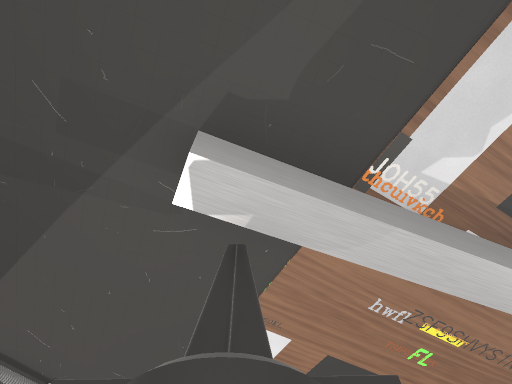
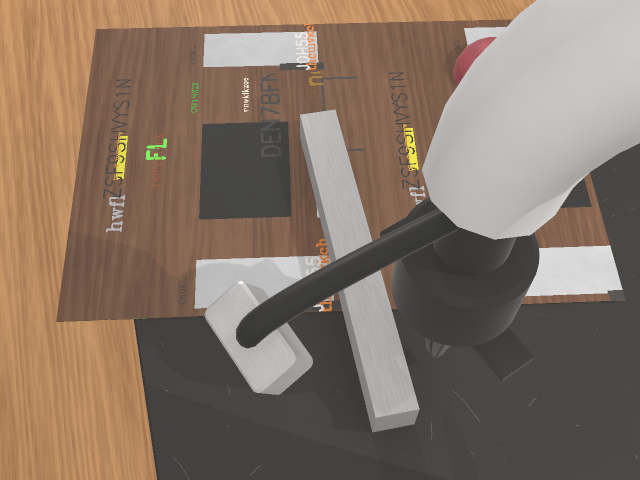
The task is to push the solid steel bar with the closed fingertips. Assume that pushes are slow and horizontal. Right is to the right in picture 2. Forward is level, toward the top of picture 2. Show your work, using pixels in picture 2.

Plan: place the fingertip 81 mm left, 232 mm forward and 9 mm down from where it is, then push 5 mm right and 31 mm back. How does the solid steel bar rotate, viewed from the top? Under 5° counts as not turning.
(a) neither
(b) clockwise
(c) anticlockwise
Center of mass: (352, 256)
Path: (318, 105) to (324, 134)
The line of the push goes through the center of mass.
That leaves almost no lever to turn it.
Answer: a
